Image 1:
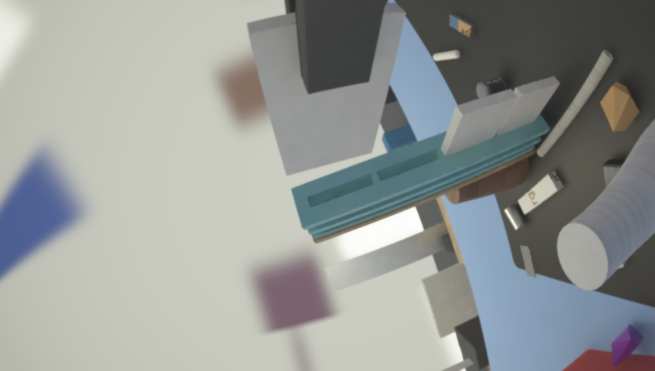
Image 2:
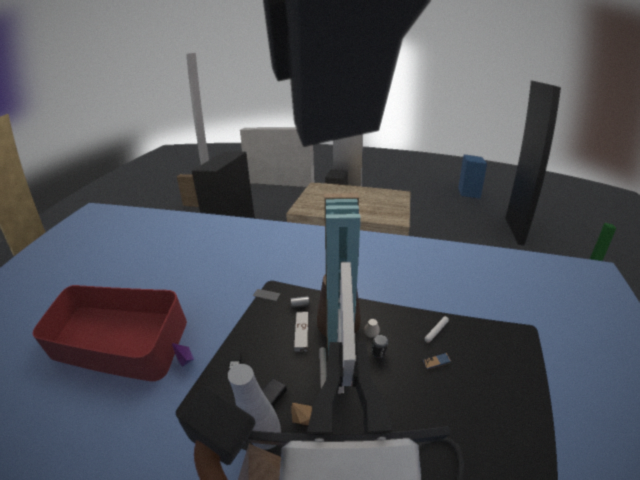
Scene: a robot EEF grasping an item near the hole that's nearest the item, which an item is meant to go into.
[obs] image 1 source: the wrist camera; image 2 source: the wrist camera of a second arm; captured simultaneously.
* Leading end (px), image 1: (328, 158)
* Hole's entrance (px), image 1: (340, 190)
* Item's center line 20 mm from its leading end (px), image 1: (328, 135)
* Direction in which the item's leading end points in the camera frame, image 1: [0.00, 0.43, 0.90]
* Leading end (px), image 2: (344, 281)
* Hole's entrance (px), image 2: (343, 249)
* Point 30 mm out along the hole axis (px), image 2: (344, 269)
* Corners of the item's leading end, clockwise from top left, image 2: (341, 262), (350, 262), (348, 298), (340, 298)
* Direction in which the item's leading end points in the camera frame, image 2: [0.02, -0.68, 0.73]
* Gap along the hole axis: 46.3 mm
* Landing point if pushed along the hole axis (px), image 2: (342, 249)
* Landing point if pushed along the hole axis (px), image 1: (340, 191)
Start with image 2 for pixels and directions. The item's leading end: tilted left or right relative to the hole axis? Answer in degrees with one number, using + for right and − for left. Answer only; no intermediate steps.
1
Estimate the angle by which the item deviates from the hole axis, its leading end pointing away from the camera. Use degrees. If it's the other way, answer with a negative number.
-11
